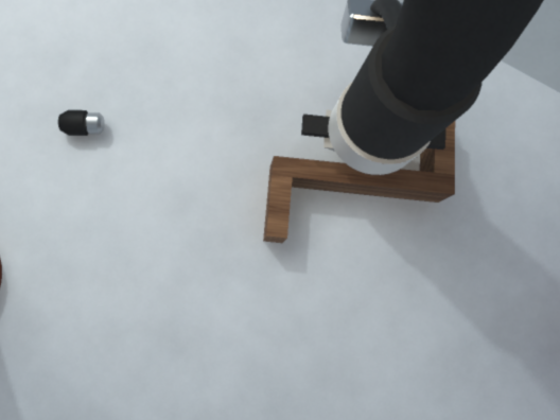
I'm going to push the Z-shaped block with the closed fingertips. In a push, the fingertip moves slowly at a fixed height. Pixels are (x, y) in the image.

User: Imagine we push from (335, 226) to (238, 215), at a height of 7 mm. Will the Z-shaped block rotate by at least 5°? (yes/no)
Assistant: yes
